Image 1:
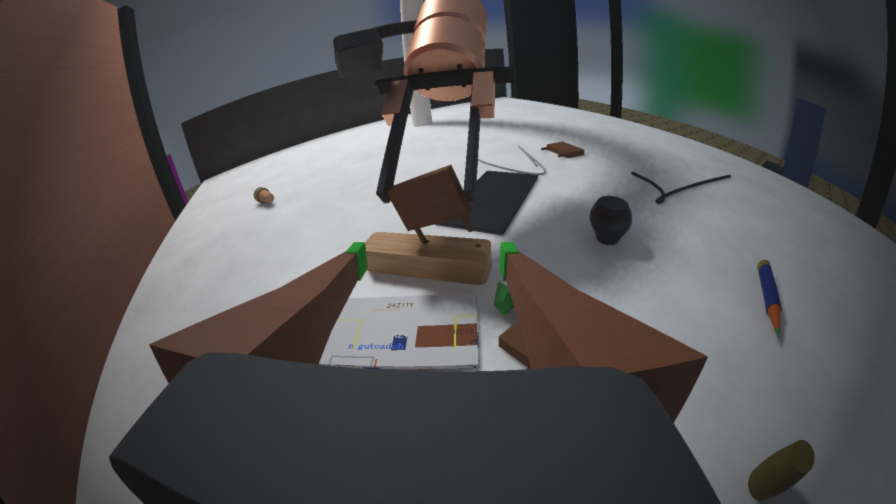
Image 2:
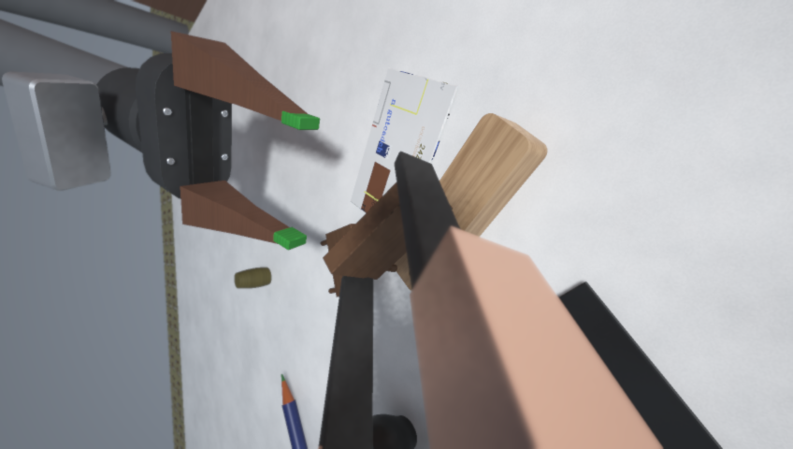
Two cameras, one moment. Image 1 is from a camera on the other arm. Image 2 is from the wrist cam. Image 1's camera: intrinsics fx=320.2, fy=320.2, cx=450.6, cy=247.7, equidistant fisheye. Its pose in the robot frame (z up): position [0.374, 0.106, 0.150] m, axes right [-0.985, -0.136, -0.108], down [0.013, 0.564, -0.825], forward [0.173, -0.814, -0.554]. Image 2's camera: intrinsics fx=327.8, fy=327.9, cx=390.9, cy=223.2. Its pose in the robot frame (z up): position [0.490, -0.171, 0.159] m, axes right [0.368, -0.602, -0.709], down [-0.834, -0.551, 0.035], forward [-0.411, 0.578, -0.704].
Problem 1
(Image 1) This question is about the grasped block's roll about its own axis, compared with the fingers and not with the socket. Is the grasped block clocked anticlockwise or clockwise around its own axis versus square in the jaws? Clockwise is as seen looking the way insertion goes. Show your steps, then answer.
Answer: Across its leading end, its midline runs from (422, 242) to (473, 230)
Square in the fingers, that would run from (420, 244) to (474, 227)
So it's rolled about 9° clockwise
Answer: clockwise
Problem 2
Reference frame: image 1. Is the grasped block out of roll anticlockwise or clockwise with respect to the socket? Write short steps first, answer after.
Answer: Across its leading end, its midline runs from (422, 242) to (473, 230)
Matched to the socket, that would run from (421, 242) to (474, 229)
So it's rolled about 2° clockwise
Answer: clockwise
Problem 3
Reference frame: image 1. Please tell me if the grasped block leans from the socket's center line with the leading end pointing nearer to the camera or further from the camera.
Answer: nearer
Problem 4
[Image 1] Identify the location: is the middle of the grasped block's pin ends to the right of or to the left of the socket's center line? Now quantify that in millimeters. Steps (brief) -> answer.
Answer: Leading end at (446, 236), socket at (451, 243)
Gap along the axis ≈ 7.3 mm
Pushed straight in, it lands at (447, 244)
Its miss has a component of 4.0 px to the left
Scale that way ≈ 1.35 px/mm
Offset = 4.0 / 1.35 = 3.0 mm
Answer: 3.0 mm left
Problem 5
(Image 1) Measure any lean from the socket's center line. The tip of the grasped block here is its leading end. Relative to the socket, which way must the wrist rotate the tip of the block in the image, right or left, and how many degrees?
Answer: Left, 18 degrees
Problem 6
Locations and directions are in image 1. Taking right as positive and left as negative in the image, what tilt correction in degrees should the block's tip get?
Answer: -18°
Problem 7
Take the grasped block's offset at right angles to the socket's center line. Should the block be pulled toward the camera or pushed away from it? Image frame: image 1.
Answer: pushed
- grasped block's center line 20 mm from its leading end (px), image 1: (434, 213)
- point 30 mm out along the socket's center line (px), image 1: (447, 207)
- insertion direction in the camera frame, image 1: [0.11, 0.83, 0.55]
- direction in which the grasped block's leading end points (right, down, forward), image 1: [0.41, 0.80, 0.43]
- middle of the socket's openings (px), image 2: (430, 248)
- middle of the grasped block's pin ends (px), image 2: (421, 243)
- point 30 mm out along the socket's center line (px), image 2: (390, 253)
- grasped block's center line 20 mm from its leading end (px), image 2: (402, 236)
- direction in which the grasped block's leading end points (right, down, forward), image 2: [0.52, 0.21, 0.83]
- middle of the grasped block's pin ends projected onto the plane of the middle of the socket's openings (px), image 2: (430, 242)
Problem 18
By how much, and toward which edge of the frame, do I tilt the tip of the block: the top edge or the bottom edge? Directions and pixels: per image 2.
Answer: 12° toward the top edge
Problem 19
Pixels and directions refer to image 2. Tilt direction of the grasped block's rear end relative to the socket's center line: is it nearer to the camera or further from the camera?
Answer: nearer
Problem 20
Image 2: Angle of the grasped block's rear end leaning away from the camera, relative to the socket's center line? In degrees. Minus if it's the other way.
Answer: -15
